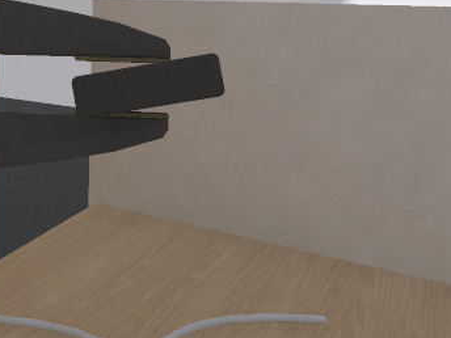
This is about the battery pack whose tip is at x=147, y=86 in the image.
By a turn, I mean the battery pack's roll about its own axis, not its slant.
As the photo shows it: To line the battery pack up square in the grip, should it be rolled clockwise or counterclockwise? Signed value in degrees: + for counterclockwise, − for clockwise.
-11

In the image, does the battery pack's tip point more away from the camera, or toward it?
toward
